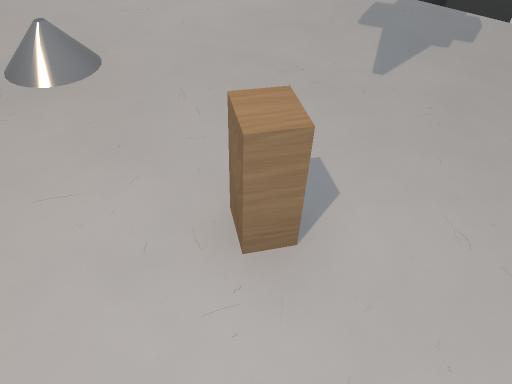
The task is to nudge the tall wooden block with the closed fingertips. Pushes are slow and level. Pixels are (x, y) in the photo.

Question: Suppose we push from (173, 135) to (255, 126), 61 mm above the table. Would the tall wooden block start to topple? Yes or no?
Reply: Yes
